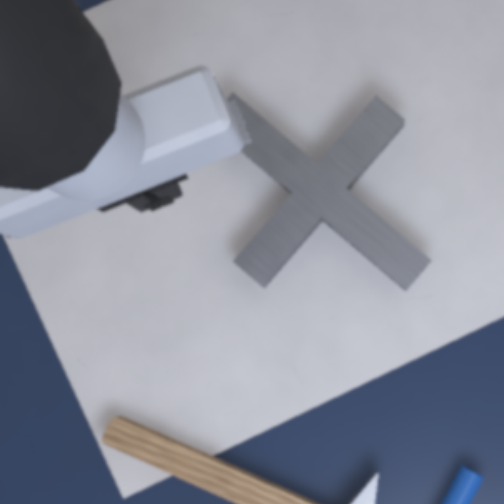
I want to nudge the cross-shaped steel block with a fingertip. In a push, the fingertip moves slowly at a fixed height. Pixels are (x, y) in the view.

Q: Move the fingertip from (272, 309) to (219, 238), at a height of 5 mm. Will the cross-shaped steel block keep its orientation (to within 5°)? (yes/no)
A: no
